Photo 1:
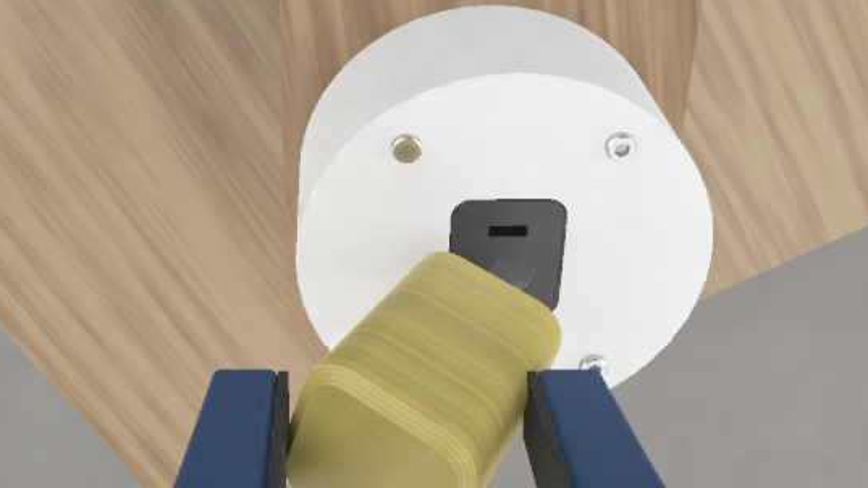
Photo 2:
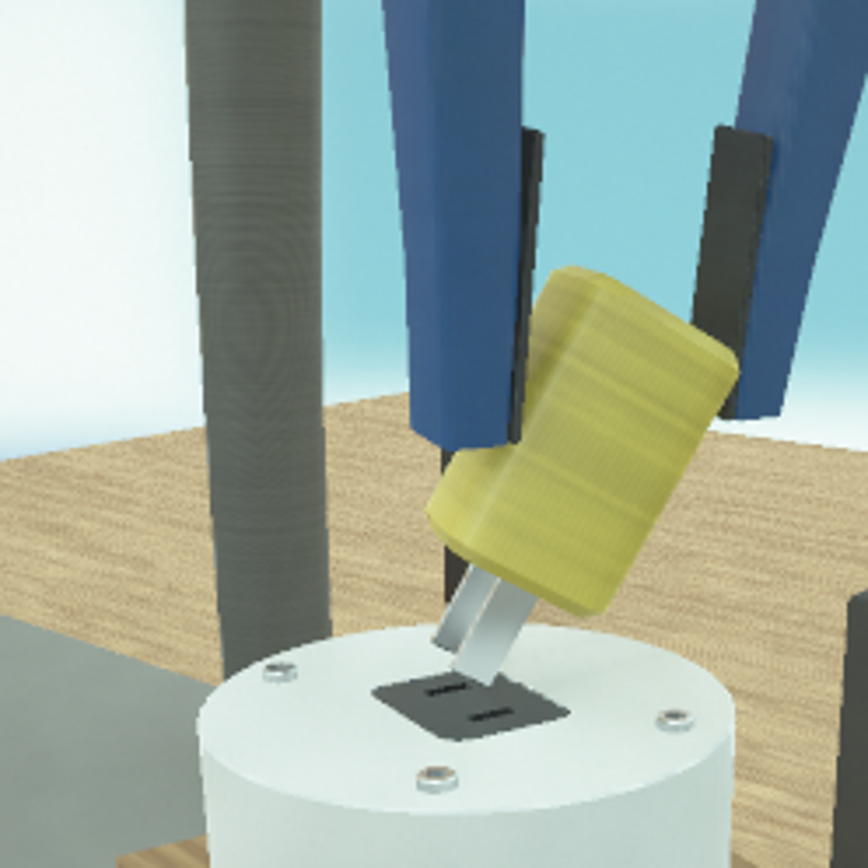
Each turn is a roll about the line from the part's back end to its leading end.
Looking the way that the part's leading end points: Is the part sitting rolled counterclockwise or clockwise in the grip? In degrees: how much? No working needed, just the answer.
Clockwise, 18.4°

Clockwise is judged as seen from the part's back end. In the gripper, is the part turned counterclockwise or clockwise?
Clockwise

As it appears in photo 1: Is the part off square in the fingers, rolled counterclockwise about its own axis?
No
